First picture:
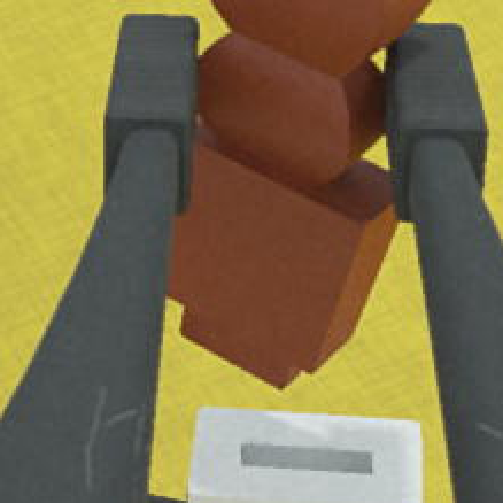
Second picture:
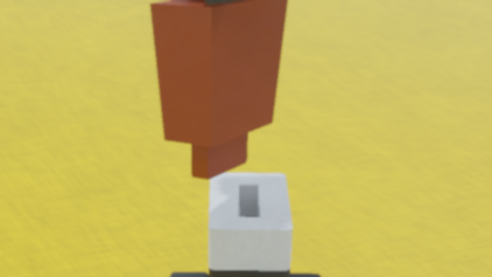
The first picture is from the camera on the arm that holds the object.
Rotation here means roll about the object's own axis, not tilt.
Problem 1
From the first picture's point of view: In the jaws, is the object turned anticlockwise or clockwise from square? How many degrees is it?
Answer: 31.8° clockwise

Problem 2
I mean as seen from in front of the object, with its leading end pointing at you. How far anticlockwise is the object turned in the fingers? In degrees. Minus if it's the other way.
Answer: 31.8

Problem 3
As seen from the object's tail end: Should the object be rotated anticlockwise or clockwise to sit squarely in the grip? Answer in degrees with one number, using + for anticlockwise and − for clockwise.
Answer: 31.8
